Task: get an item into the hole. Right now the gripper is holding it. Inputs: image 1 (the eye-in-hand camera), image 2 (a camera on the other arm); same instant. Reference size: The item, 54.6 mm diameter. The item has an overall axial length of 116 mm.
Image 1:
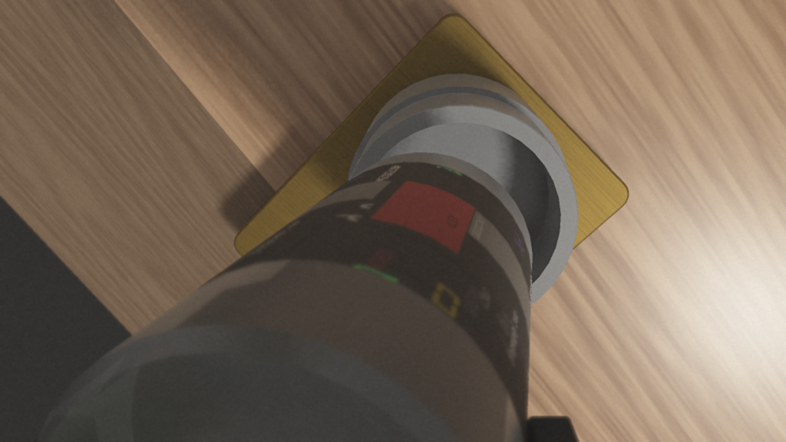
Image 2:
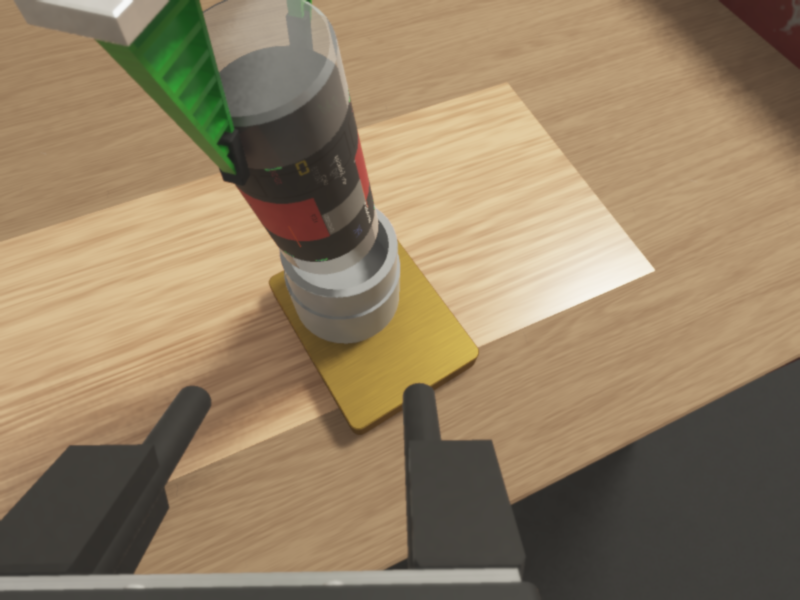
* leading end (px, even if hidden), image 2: [327, 228]
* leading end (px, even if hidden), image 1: [425, 255]

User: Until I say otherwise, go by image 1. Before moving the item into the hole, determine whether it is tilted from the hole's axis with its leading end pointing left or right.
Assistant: right
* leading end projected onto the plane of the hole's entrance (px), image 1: [427, 221]

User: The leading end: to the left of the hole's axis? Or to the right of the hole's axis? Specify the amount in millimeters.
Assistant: left, 9.2 mm

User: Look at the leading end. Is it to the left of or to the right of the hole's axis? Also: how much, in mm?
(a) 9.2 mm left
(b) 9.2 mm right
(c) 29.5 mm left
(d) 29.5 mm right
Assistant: a
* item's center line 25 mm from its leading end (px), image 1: [408, 287]
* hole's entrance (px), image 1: [458, 222]
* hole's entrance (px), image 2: [338, 244]
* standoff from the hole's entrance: 29.2 mm

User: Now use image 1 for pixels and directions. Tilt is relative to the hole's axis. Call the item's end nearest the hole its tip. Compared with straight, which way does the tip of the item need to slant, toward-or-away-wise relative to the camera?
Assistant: Toward the camera

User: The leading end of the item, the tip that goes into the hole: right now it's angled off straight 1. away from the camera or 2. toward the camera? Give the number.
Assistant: 1
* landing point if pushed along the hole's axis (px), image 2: [333, 257]
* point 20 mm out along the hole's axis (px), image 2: [335, 225]
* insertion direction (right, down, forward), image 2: [-0.02, 0.45, 0.89]
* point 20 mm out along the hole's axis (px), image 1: [460, 245]

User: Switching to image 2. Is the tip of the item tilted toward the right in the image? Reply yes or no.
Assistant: yes
